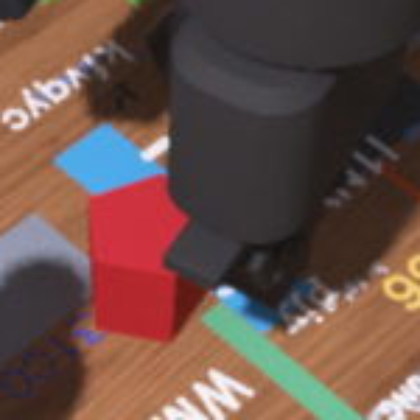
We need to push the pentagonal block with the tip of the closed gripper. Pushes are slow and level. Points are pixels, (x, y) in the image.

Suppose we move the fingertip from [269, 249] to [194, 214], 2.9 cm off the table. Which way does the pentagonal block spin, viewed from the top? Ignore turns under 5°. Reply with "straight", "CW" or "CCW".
CCW
